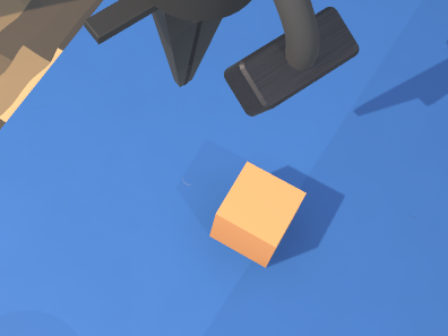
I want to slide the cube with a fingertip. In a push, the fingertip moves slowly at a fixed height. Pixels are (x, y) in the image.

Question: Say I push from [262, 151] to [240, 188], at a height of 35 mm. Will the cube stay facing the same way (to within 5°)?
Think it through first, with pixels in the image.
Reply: In the image, it goes mostly down.
The center of mass is at [256, 215]. Projected to the push's height, it's at [259, 209].
The push's line passes left of the center of mass.
Pushing down, left of the center of mass, turns it counterclockwise.
Answer: No
